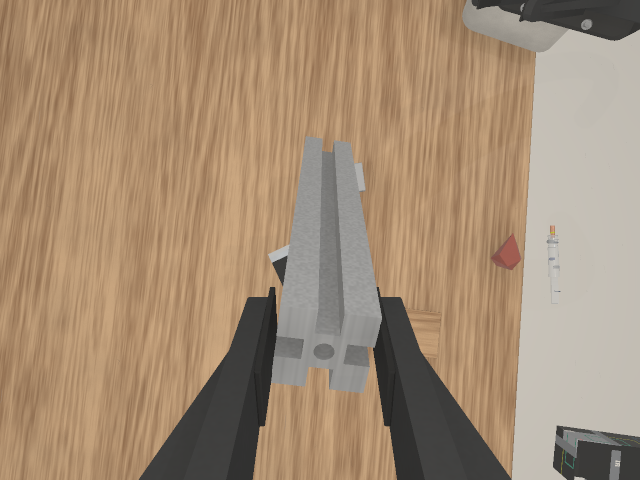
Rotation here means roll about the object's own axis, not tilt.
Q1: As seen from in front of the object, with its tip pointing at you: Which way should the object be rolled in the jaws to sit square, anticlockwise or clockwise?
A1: Clockwise
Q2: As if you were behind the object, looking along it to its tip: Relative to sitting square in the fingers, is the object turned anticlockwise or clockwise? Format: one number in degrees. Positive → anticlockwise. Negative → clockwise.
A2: -8
